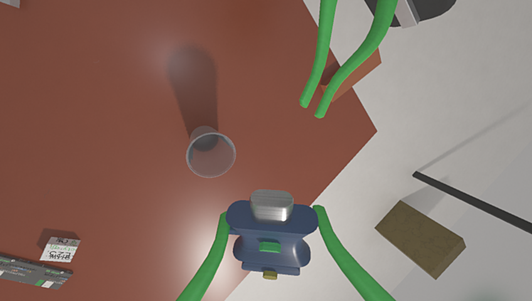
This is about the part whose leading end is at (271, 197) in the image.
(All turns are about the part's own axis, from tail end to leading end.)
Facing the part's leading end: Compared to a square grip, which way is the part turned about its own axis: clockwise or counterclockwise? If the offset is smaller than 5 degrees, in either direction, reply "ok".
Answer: clockwise
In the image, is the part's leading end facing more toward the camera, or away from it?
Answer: toward
